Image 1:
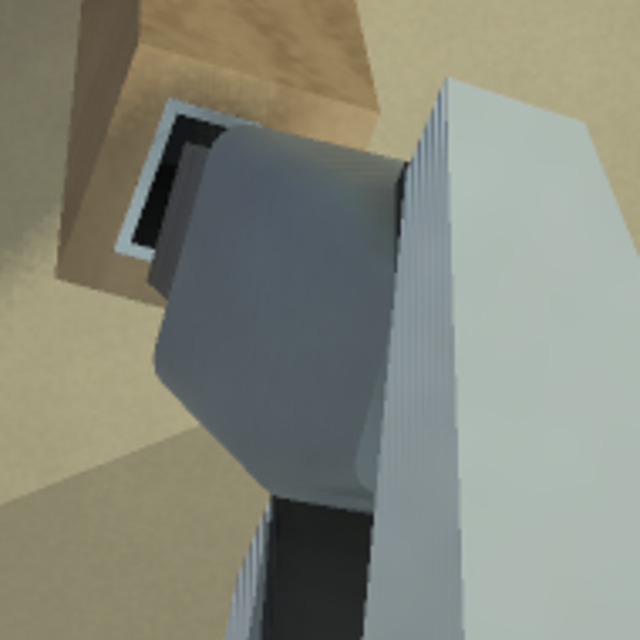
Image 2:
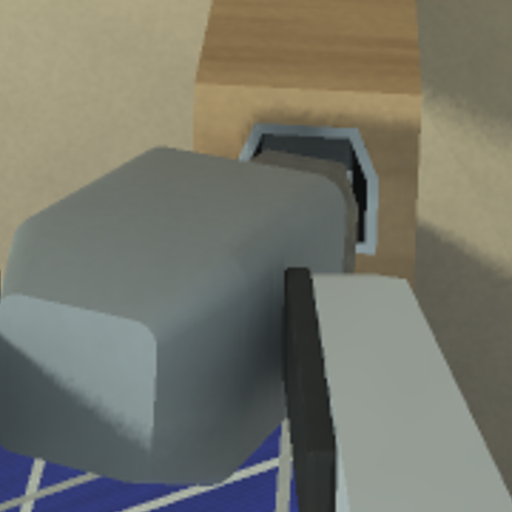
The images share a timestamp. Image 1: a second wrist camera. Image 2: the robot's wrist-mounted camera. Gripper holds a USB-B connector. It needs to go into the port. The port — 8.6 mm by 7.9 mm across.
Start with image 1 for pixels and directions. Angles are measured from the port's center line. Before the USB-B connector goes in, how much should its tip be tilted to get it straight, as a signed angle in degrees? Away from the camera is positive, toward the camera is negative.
-13°

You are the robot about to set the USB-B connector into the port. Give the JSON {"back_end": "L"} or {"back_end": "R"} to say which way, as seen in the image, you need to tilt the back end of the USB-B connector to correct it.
{"back_end": "L"}

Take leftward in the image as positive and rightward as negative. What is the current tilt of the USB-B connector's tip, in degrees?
16°

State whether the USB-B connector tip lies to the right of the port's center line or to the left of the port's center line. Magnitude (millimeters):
Right, 0.2 mm
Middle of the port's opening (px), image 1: (217, 196)
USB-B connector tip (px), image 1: (223, 223)
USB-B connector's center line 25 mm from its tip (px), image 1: (380, 336)
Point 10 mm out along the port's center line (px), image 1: (221, 279)
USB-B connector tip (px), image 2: (302, 208)
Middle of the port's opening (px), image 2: (304, 188)
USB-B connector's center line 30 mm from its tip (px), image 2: (113, 354)
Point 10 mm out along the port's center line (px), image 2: (299, 260)
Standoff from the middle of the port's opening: 3.4 mm
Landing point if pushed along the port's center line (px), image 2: (304, 184)
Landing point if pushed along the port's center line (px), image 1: (221, 197)
